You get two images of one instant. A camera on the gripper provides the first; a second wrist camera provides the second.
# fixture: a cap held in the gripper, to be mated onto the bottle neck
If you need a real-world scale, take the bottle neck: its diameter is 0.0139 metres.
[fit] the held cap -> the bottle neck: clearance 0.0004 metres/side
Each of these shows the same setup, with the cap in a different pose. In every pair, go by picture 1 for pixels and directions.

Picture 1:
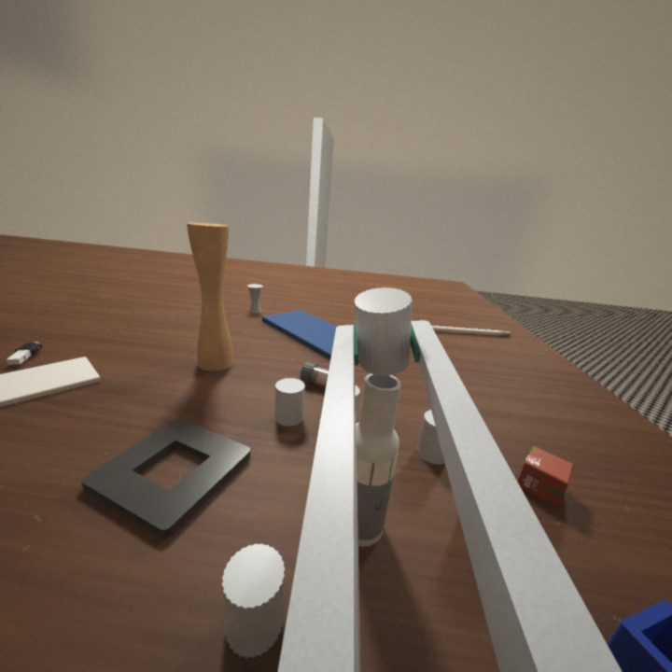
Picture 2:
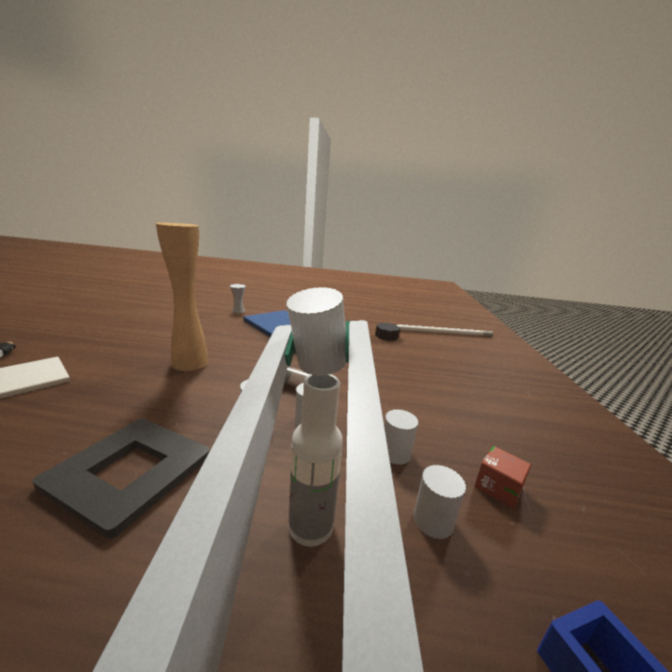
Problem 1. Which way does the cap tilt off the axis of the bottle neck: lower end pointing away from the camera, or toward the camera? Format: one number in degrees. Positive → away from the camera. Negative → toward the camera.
13

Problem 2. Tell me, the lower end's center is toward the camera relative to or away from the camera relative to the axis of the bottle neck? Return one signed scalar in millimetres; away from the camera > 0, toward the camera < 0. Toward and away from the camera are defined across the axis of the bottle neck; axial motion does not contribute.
3.1

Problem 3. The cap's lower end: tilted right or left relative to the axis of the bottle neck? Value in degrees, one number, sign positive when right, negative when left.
8

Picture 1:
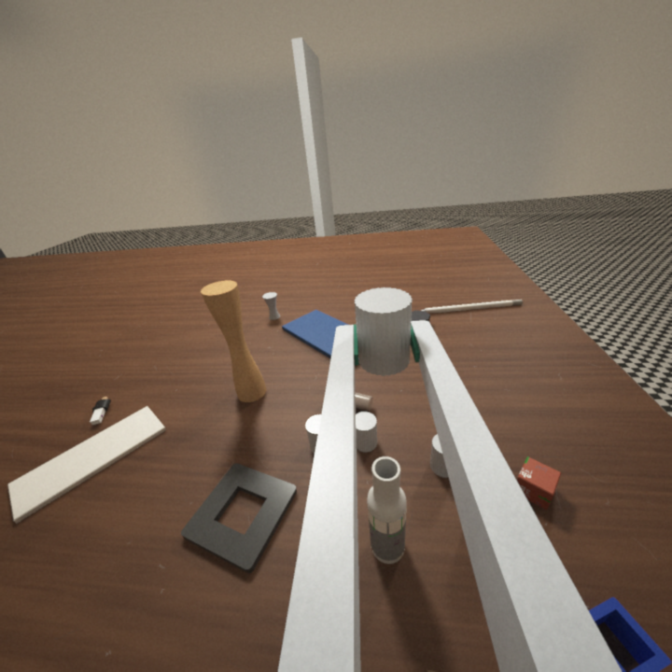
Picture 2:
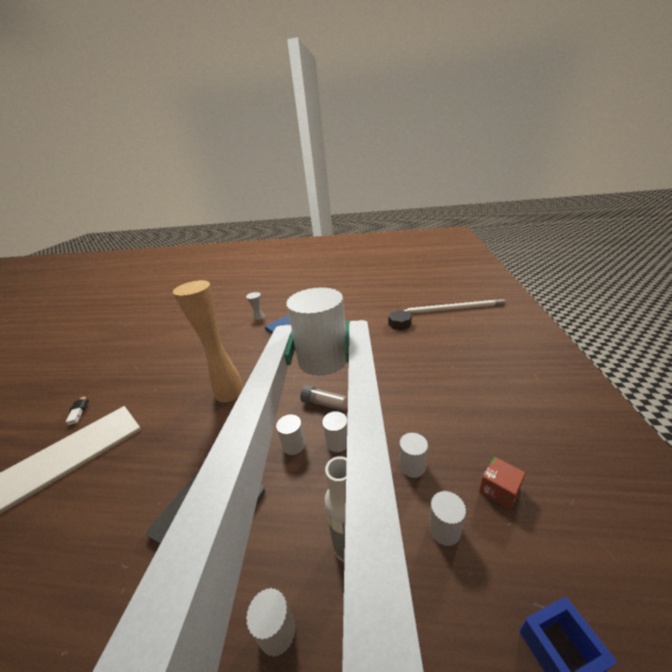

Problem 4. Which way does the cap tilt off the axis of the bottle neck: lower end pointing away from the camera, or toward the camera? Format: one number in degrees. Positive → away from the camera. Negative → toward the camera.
0

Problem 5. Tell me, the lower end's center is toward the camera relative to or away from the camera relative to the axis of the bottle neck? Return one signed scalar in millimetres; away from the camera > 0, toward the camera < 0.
0.0

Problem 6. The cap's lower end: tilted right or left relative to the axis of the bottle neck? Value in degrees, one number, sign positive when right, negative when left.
0

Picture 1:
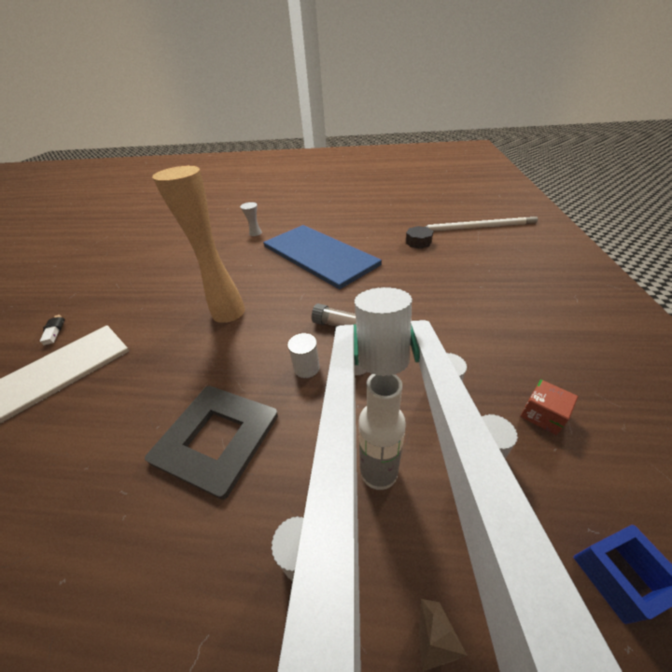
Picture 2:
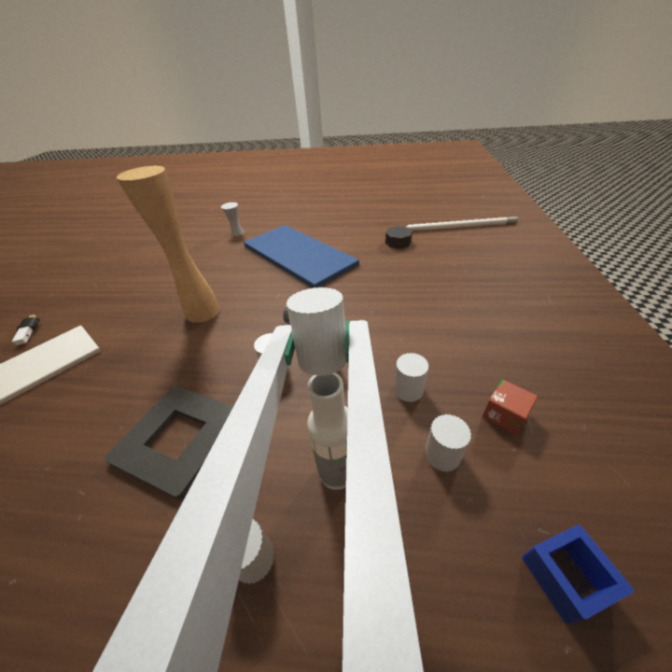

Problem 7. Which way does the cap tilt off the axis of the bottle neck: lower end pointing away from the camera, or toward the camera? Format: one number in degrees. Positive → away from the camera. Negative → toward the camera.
-10

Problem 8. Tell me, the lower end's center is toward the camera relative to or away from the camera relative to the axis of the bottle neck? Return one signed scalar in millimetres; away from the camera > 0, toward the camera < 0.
4.4

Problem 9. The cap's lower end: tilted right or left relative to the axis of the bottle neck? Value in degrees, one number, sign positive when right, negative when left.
4

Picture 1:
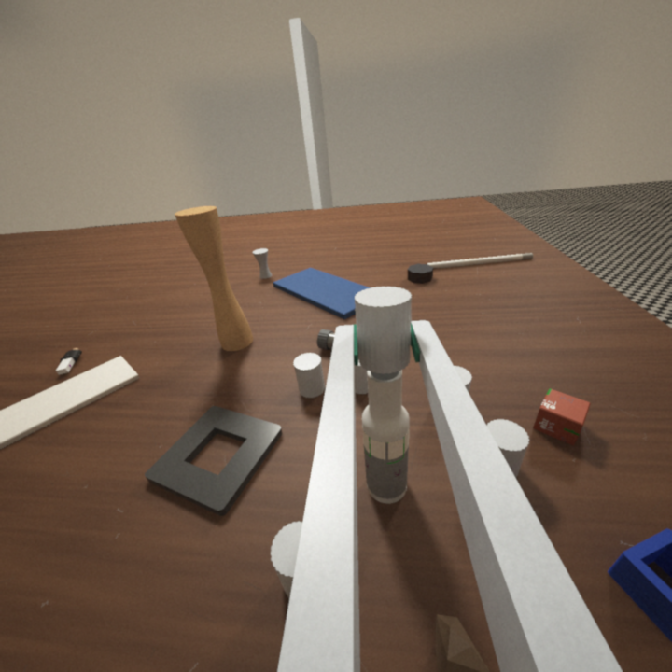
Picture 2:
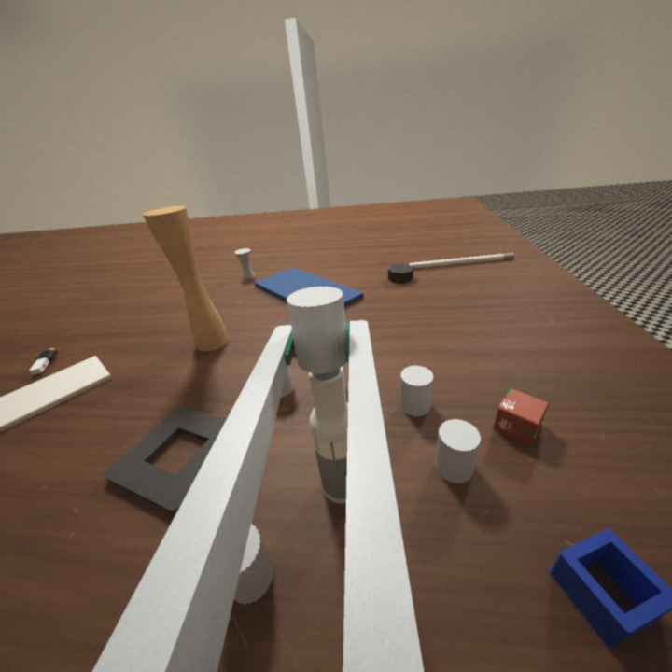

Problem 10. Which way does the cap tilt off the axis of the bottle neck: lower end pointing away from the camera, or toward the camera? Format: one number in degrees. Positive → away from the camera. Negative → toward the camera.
-5

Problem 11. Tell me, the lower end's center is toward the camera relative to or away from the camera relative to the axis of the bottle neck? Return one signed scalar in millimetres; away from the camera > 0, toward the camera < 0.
-2.0

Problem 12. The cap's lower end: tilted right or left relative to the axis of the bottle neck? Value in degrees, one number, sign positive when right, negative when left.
0

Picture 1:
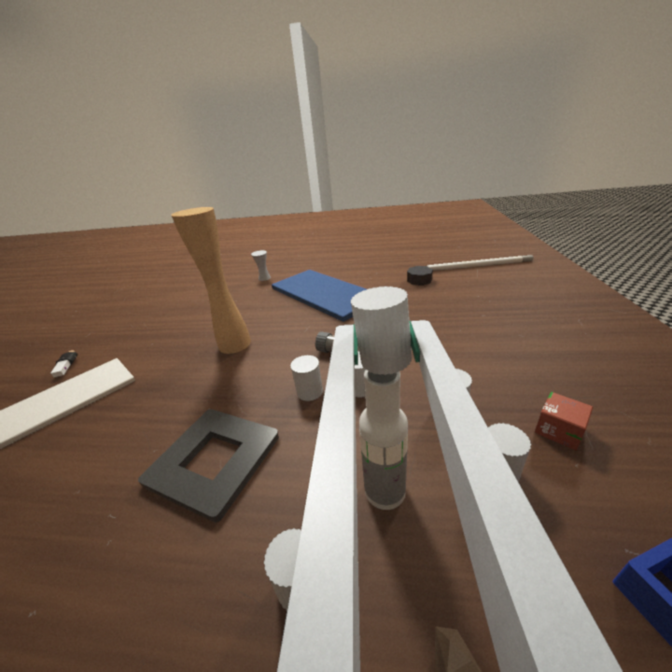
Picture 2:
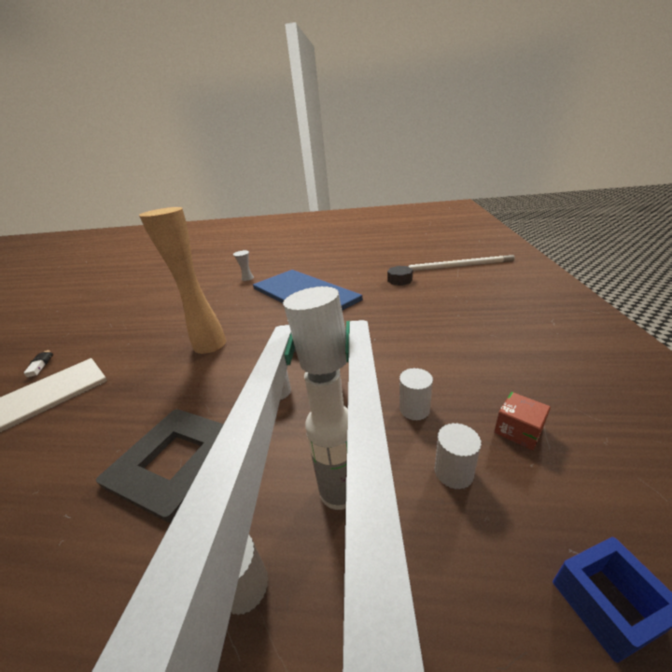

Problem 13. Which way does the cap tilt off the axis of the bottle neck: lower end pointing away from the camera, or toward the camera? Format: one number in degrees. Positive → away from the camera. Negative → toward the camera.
-3

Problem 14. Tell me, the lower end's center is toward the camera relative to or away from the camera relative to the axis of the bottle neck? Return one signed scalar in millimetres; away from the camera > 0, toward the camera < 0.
1.6

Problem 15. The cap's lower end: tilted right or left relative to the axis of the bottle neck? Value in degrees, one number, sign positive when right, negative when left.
5
